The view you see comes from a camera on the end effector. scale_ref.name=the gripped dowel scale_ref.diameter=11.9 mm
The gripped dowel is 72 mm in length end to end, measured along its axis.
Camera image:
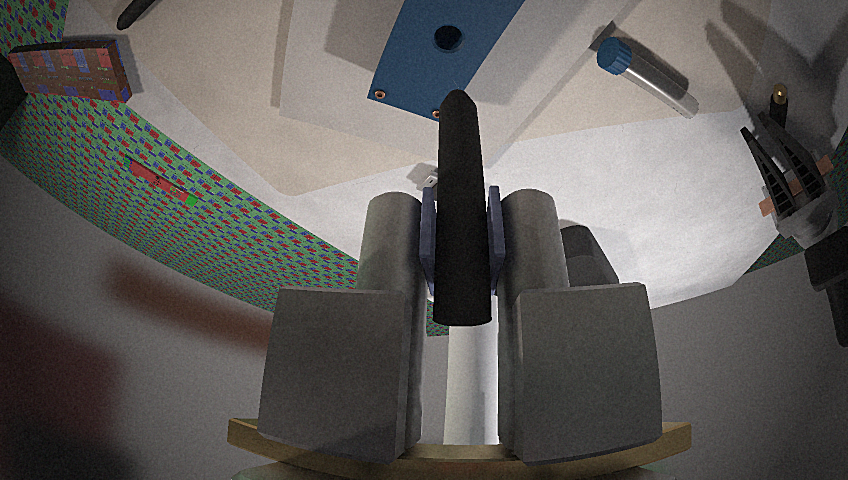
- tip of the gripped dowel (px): (457, 97)
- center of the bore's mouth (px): (448, 38)
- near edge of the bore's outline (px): (447, 26)
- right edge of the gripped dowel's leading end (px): (467, 97)
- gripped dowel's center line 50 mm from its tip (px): (461, 228)
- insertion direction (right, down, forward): [0.04, -0.86, 0.52]
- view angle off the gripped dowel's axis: 36°
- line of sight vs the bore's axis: 25°
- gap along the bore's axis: 41.5 mm
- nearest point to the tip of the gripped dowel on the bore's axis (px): (449, 91)
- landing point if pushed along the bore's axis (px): (454, 44)
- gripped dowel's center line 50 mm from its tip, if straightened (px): (461, 228)
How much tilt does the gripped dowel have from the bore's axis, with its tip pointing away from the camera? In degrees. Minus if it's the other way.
0
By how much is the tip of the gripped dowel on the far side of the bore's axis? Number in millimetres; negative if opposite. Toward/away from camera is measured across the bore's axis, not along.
2.6
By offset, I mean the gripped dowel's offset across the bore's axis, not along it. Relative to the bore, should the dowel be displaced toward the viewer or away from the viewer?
Toward the viewer
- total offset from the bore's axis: 3.6 mm
